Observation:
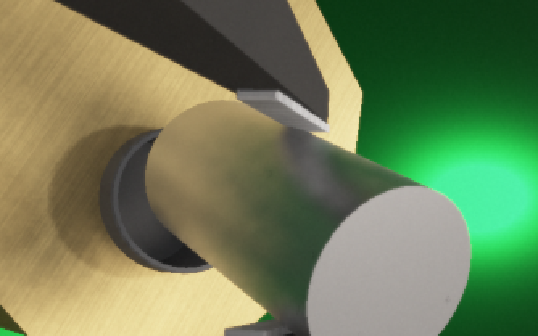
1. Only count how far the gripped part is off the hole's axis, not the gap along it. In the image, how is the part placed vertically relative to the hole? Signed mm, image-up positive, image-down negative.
+5 mm

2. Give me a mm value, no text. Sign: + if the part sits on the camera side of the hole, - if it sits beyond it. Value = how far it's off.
2

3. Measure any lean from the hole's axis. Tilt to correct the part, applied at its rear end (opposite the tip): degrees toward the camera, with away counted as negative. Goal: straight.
-4°

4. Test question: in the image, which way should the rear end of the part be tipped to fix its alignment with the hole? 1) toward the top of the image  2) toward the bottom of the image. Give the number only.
1

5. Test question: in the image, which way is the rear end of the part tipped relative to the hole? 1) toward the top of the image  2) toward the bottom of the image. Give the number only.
2
